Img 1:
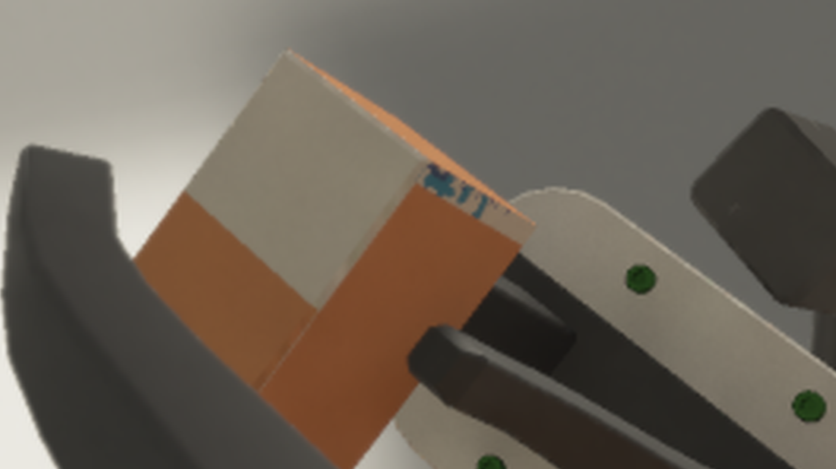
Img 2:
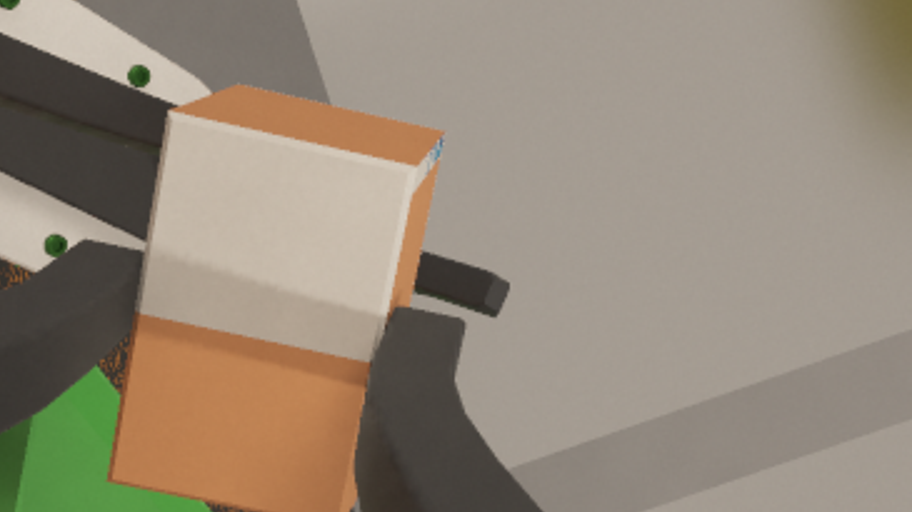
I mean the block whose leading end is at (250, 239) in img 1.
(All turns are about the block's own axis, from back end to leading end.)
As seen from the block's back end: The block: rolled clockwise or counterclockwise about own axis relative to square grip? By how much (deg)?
0.0°

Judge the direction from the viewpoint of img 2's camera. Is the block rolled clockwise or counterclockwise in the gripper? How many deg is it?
0.0°
